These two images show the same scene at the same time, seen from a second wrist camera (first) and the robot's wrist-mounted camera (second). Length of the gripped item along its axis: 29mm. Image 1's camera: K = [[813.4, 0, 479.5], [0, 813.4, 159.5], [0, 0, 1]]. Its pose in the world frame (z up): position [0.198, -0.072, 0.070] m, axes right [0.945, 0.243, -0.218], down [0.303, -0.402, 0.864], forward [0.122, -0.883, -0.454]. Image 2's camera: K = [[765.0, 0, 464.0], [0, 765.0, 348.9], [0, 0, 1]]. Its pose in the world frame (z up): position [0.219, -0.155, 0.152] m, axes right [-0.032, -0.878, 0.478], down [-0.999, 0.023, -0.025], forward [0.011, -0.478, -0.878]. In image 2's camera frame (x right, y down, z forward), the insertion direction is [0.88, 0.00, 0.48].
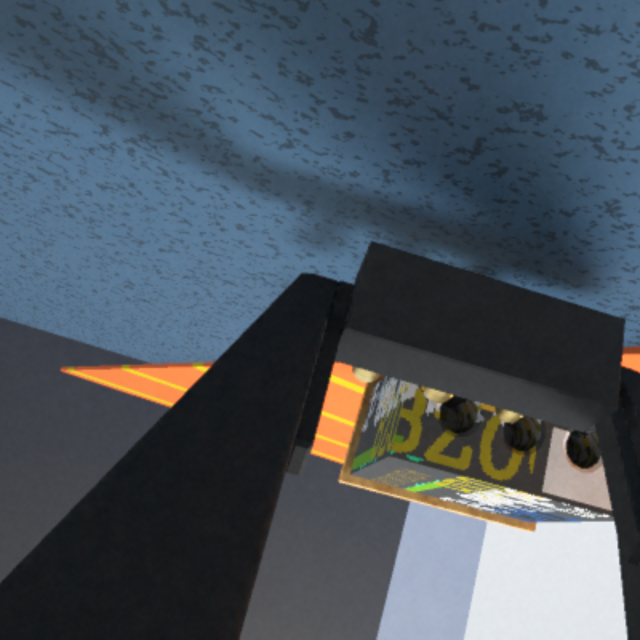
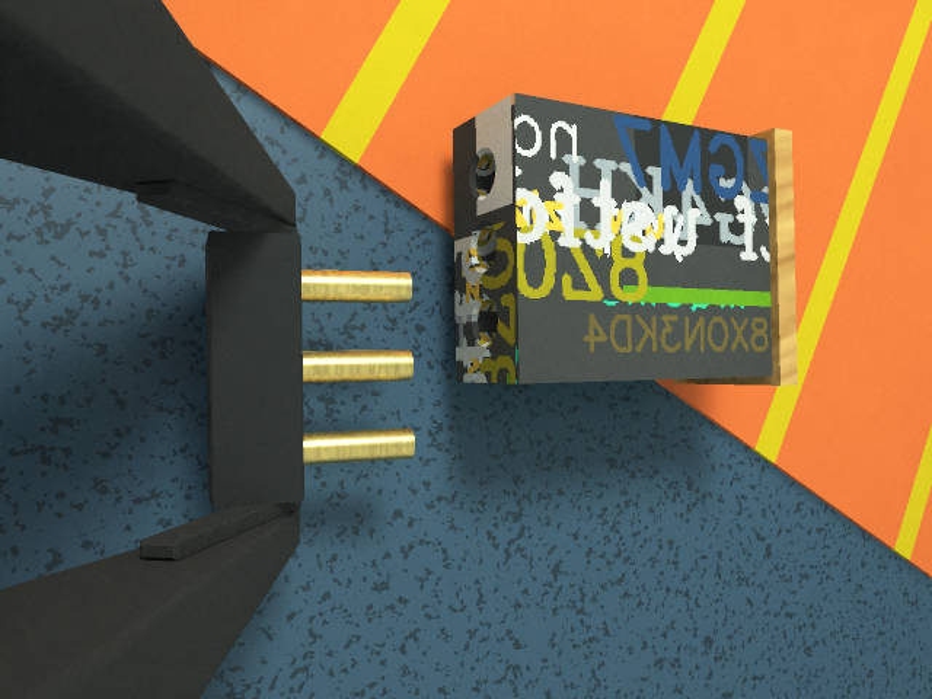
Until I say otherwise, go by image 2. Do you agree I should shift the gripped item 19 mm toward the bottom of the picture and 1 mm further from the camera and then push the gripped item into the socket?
No. That move goes the wrong way. Swing the gripped item's back end 8° nearer to the camera, pivoting on its leading end. Shift the gripped item 19 mm toward the top of the picture and 1 mm further from the camera. Then guide it straight in.
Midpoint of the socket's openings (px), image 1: (523, 430)
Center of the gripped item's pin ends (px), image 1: (438, 388)
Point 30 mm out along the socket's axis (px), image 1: (586, 408)
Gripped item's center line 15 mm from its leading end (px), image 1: (463, 358)
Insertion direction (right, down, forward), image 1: [-0.26, 0.40, 0.88]
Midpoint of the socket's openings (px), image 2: (483, 247)
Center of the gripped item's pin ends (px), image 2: (409, 365)
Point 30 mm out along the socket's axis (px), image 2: (303, 234)
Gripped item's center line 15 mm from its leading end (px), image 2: (311, 367)
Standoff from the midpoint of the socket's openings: 13 mm
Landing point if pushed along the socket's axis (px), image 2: (484, 364)
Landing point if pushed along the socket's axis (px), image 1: (421, 399)
